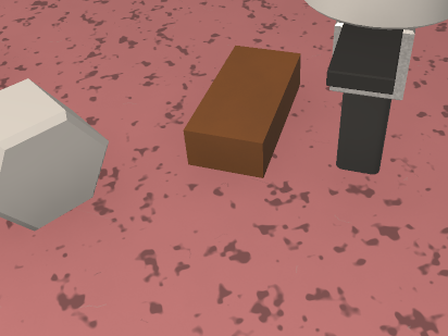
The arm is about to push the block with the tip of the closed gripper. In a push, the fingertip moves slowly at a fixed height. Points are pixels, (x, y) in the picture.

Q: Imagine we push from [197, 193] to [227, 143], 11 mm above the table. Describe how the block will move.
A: It slides along with almost no turn.
